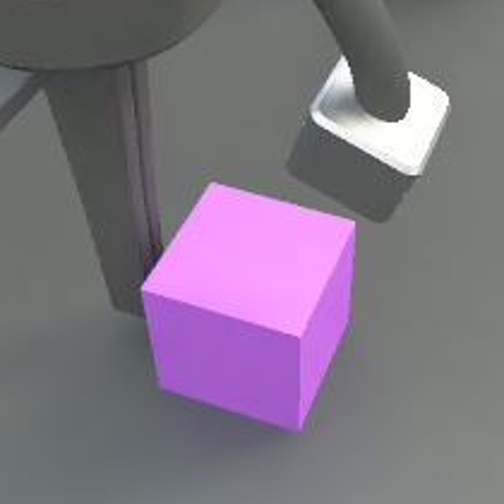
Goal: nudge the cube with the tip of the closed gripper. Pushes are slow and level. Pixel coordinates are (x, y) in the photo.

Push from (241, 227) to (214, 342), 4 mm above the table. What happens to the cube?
It slides, and turns counterclockwise by about 30° (seen from above).
